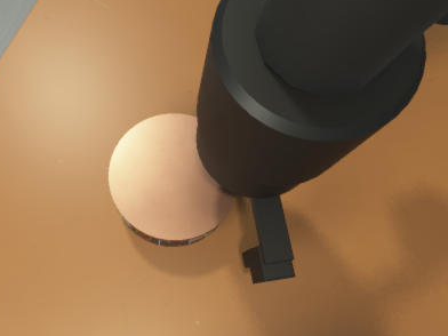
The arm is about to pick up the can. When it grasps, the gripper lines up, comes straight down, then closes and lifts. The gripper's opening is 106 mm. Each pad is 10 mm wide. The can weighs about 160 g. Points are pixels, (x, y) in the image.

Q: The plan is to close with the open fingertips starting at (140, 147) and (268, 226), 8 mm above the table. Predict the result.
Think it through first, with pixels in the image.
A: Way in: a finger hits the can at (133, 139).
Answer: A finger hits the can on the way in.
